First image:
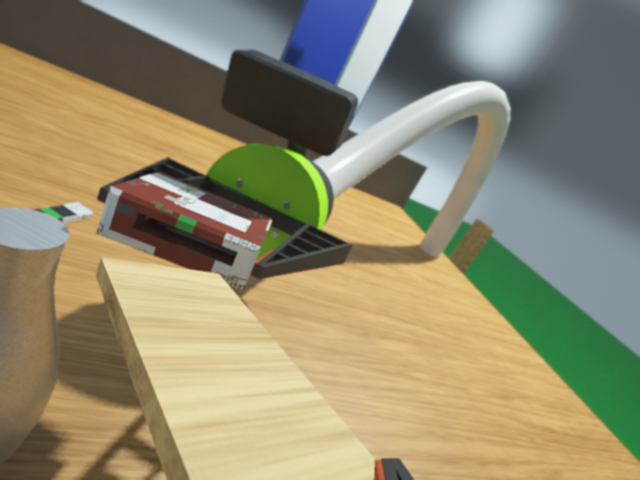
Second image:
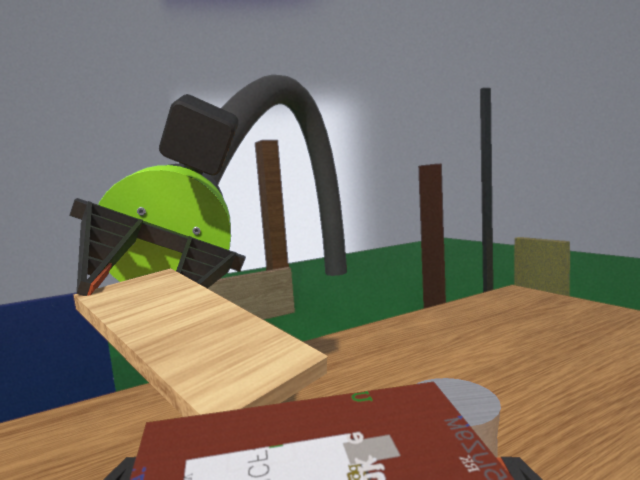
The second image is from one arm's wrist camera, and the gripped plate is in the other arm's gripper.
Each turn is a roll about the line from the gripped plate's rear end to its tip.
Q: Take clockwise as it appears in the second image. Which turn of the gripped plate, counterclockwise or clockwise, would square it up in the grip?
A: Clockwise
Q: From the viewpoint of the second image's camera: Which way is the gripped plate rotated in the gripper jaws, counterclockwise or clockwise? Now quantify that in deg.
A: 28° counterclockwise
